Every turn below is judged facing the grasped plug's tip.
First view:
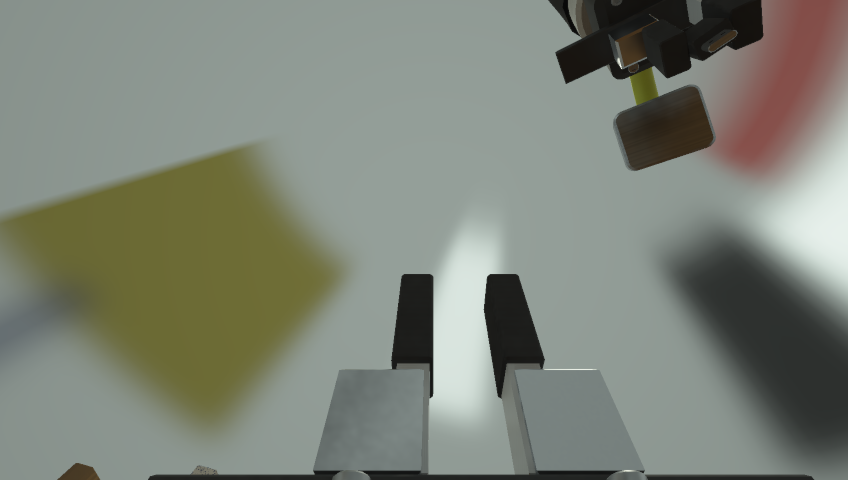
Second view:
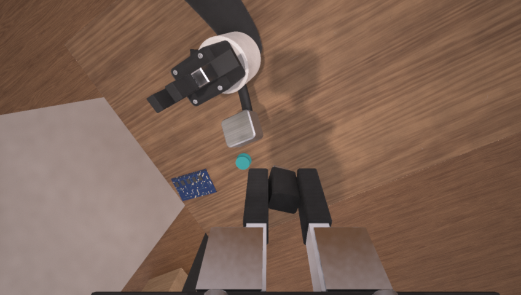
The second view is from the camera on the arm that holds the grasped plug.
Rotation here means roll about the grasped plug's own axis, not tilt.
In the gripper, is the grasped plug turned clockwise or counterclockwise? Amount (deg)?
15 deg counterclockwise
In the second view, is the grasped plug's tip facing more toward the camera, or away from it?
away
